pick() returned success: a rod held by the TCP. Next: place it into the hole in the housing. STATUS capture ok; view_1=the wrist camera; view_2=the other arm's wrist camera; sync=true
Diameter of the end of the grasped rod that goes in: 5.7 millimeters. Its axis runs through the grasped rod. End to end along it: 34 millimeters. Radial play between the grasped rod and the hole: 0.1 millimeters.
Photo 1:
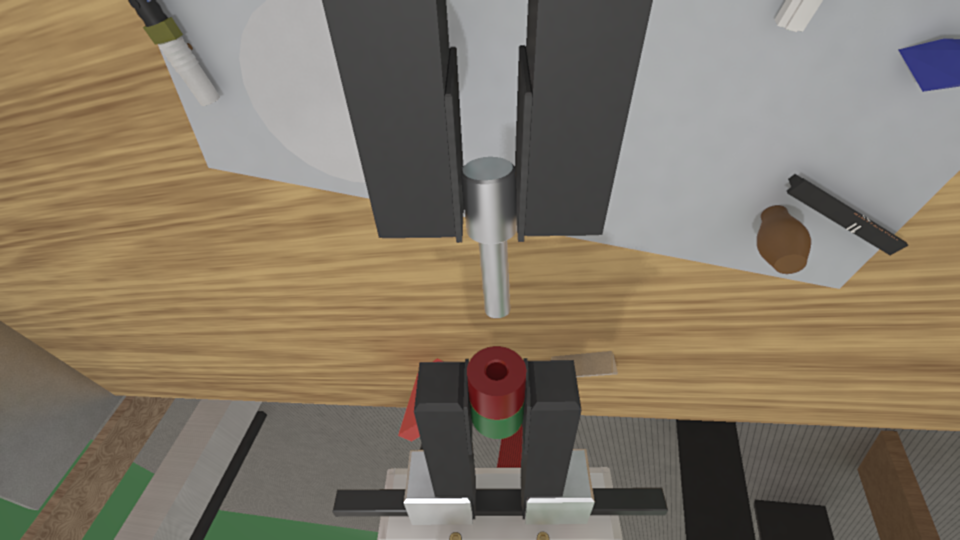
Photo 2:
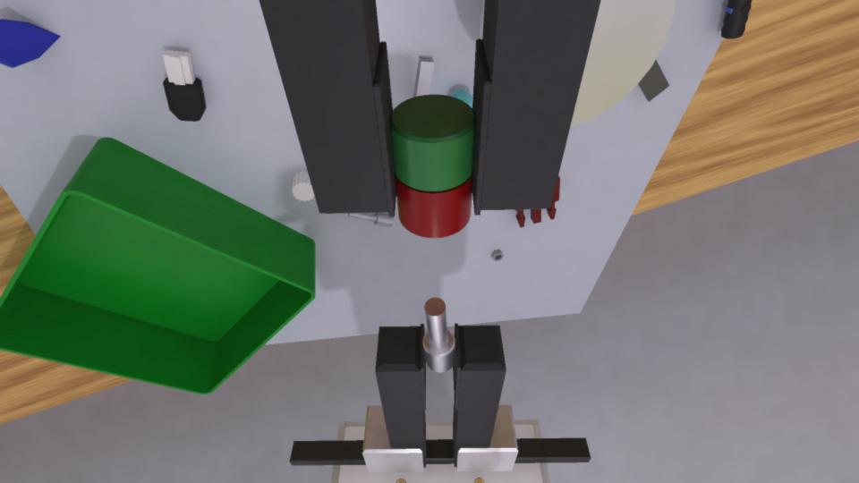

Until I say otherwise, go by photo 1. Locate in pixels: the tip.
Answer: [497, 309]
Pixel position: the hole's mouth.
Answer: [496, 370]
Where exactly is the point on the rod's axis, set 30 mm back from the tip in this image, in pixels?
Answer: [489, 189]
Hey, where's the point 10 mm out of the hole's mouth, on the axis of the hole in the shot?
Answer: [496, 347]
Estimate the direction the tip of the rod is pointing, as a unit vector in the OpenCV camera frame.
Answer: [0.07, 0.77, 0.63]
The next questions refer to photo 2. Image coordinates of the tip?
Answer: [435, 306]
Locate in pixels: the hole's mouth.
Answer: [434, 212]
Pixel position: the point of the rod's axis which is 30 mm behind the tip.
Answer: [440, 353]
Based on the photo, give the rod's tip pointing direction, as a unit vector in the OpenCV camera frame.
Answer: [-0.06, -0.61, -0.79]
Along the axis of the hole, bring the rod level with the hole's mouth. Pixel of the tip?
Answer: [433, 226]
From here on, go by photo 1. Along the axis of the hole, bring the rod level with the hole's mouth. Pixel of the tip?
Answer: [498, 384]
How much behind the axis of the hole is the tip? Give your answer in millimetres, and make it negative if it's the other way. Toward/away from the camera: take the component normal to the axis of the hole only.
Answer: -4.4
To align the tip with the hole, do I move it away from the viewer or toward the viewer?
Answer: away
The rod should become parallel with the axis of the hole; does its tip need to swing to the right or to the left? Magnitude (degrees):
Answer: left, 2 degrees
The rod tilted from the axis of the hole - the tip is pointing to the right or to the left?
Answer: right
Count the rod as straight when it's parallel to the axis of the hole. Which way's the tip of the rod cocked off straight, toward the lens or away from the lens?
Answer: Toward
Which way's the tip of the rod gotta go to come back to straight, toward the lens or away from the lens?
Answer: Away
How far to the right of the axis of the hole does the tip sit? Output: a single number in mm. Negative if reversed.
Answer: 0.4
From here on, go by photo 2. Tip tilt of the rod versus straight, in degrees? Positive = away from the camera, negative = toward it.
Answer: -5°
